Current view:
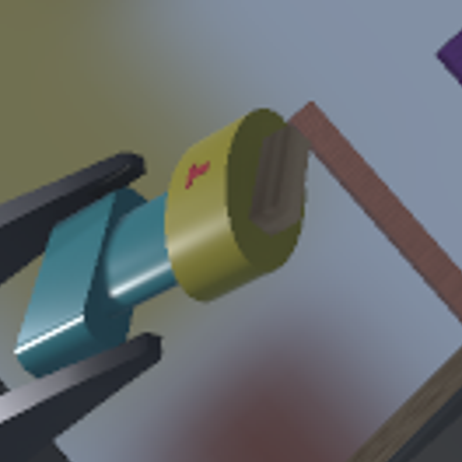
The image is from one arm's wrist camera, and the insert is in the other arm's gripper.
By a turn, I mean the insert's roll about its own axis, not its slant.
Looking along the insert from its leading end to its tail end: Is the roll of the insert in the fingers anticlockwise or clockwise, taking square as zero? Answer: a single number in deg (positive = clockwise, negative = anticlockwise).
21
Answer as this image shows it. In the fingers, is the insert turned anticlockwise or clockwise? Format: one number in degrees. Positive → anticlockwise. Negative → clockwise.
-21
